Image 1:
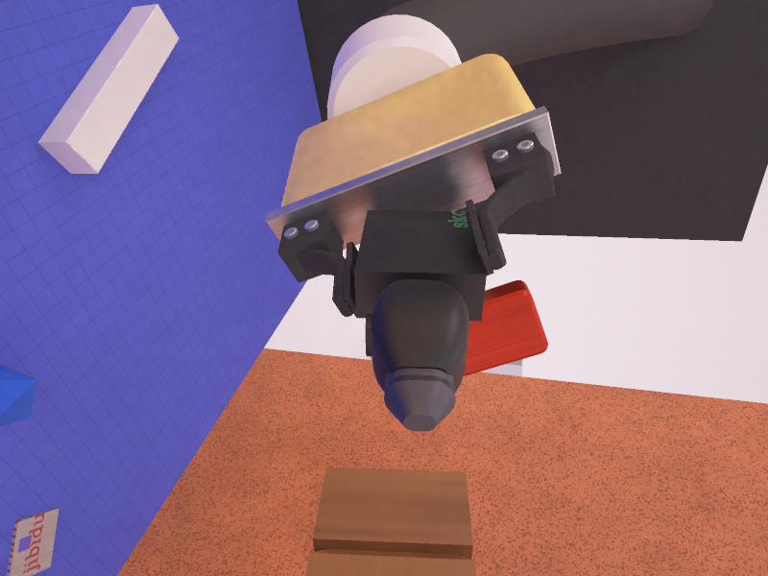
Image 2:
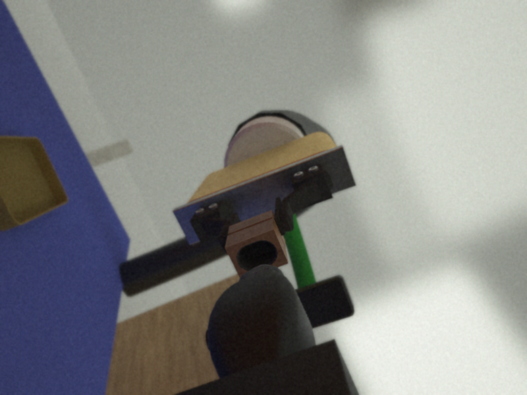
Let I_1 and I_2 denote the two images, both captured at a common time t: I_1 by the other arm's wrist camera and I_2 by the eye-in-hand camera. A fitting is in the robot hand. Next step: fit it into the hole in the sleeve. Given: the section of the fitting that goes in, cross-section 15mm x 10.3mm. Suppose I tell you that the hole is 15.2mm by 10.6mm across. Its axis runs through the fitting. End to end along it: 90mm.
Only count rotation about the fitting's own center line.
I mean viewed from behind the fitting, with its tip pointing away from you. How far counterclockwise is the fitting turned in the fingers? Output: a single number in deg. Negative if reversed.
22.1
